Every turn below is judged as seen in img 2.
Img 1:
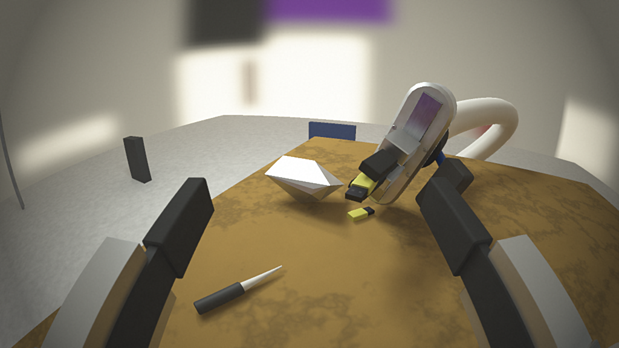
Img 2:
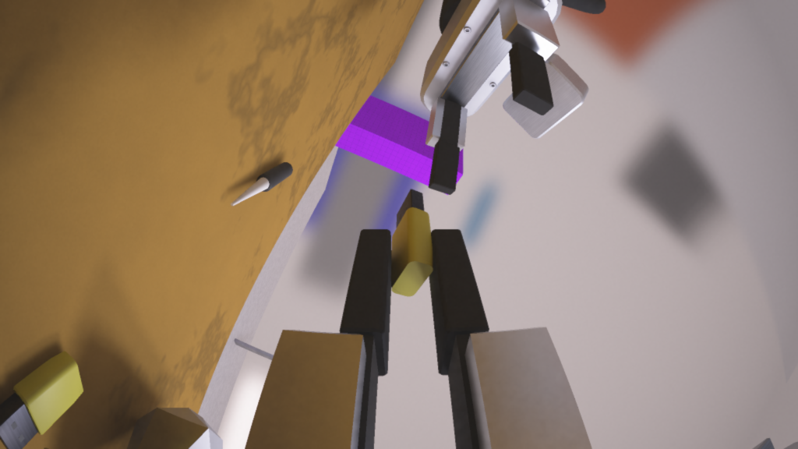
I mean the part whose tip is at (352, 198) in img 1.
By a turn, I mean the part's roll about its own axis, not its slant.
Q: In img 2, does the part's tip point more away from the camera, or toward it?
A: Away
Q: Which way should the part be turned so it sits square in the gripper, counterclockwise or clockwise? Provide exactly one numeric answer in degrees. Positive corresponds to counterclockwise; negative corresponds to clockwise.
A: +24.0
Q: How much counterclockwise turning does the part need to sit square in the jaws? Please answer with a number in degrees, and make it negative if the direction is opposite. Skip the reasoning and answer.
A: +24.0
